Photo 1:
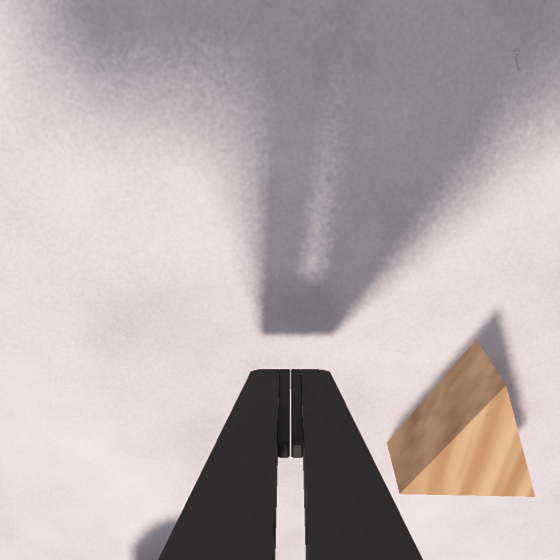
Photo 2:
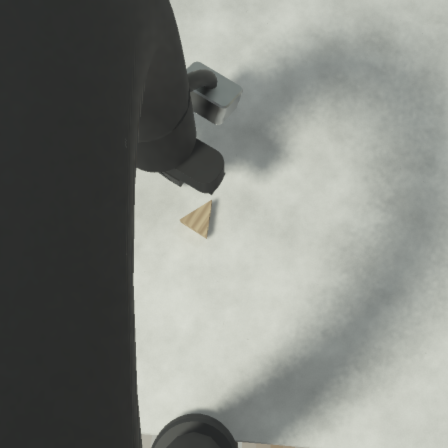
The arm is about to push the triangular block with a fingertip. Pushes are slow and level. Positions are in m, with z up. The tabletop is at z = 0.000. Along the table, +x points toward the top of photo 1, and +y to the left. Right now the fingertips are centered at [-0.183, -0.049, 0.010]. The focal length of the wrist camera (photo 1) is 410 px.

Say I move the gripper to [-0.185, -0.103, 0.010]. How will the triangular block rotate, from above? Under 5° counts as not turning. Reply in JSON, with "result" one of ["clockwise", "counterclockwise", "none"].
{"result": "clockwise"}

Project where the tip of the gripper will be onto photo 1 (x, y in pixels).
[520, 385]

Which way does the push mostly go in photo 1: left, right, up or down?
right
